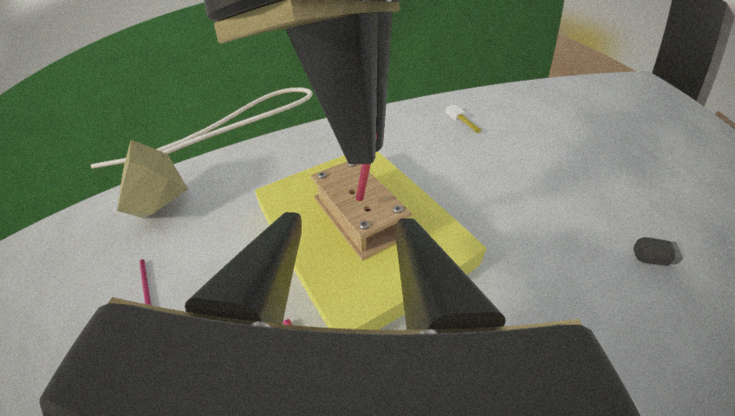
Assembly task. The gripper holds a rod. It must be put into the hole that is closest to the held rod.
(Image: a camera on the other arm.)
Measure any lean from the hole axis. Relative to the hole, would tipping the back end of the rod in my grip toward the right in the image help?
No
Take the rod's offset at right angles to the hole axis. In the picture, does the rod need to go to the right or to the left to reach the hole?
It needs to go to the right.
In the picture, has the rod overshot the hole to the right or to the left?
It has overshot to the left.
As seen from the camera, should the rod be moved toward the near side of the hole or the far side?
near
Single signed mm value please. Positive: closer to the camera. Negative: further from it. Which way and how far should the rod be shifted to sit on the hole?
2
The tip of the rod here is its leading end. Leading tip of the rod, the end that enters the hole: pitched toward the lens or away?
Away
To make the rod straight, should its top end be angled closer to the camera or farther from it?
It should be angled farther from the camera.
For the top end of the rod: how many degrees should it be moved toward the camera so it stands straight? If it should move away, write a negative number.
-13°
